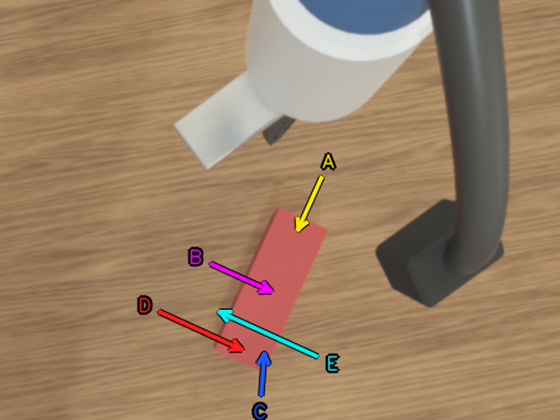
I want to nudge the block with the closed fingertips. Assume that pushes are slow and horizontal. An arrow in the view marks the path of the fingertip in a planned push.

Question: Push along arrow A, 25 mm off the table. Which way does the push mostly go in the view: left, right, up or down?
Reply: down

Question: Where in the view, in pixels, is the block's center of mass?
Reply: (268, 289)

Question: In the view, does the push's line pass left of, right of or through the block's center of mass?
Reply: Through it

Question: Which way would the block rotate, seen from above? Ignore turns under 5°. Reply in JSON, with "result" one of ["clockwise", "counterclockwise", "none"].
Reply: {"result": "none"}
